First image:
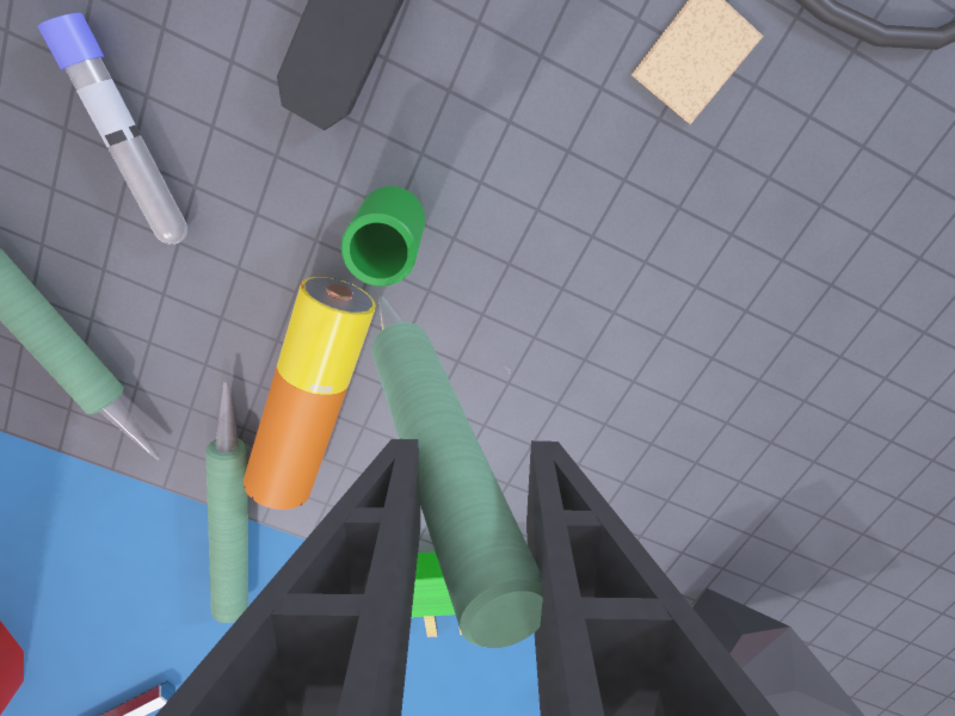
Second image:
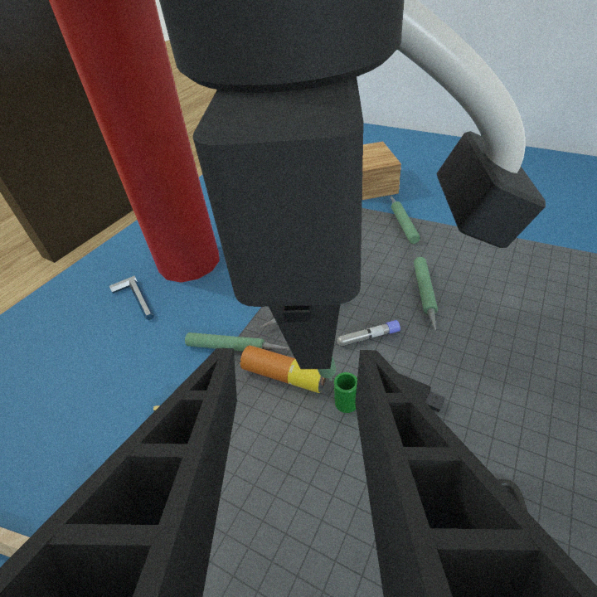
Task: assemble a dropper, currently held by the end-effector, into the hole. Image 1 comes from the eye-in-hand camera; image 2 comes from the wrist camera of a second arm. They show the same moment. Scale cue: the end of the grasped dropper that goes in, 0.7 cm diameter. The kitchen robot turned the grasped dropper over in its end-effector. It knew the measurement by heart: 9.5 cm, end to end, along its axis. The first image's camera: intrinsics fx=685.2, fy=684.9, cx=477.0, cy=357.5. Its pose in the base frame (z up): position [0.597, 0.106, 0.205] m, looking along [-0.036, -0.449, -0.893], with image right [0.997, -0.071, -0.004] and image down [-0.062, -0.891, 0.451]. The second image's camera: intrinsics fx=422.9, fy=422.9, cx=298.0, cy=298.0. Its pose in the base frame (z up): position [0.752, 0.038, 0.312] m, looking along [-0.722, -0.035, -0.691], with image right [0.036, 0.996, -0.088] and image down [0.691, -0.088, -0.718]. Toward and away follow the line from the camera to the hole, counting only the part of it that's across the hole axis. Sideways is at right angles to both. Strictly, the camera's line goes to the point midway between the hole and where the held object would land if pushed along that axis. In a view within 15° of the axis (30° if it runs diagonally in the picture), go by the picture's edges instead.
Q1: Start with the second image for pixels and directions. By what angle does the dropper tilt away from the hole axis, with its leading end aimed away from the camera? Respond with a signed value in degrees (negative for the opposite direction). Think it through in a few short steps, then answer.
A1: If it were straight, the dropper would be seen about 35° from end-on
It's seen about 19° from end-on
Its tail end leans 35 - 19 = 16° toward the camera, so its leading end points away from the camera
Answer: 16
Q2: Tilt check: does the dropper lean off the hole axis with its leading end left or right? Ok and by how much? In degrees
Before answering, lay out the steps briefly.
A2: Leading end at [330, 380]
20 mm back along its center line: [327, 371]
If it were straight, that would be at [329, 363]
The difference has a component of 2.2 px left
At about 1.43 px/mm, that's 2.2 / 1.43 = 1.5 mm
Its tail end leans asin(1.5 / 20) = 4° that way, so its leading end points right
Answer: Right, 4°
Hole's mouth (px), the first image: [378, 251]
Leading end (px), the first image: [381, 298]
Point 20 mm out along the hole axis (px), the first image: [366, 280]
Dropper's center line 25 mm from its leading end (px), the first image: [401, 349]
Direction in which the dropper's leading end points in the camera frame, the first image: [-0.28, -0.50, 0.82]
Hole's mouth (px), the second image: [346, 381]
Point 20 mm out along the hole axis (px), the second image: [345, 365]
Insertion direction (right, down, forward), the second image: [0.09, 0.72, 0.69]
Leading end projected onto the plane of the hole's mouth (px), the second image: [331, 382]
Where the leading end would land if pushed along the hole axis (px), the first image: [383, 294]
